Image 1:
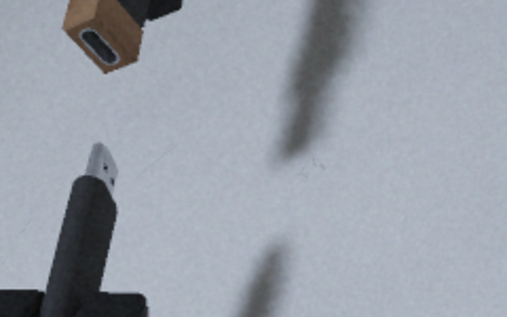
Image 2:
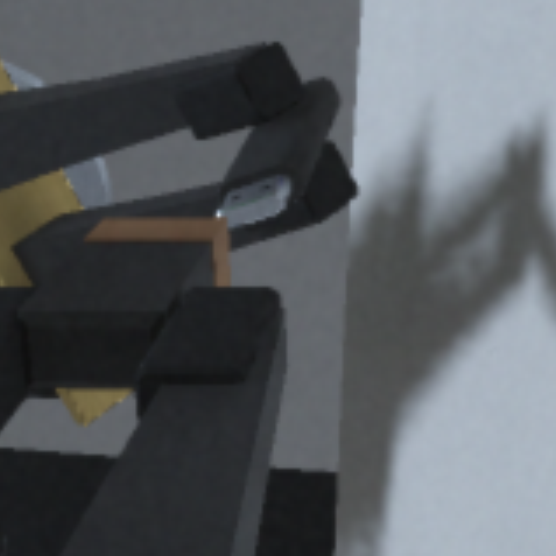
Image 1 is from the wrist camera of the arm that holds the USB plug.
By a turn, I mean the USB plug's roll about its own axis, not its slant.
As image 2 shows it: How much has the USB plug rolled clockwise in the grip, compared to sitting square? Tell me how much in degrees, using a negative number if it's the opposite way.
7
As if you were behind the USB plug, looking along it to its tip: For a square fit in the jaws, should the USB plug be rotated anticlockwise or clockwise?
Clockwise
